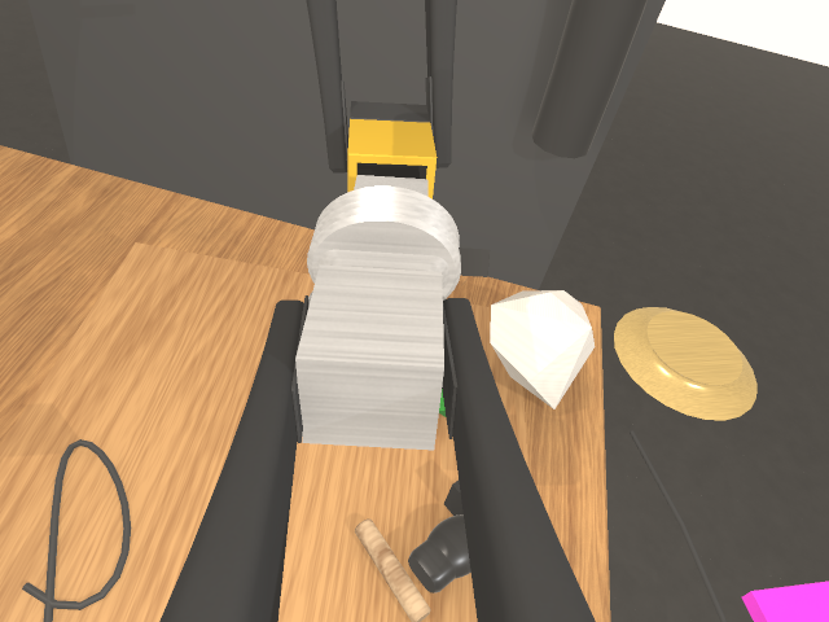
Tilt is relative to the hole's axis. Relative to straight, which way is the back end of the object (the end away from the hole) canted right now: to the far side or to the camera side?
Camera side
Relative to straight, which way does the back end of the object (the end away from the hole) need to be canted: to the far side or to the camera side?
Far side
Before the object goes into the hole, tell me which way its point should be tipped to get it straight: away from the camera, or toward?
Toward
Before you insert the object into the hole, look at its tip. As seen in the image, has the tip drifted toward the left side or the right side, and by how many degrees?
The right side, 4 degrees
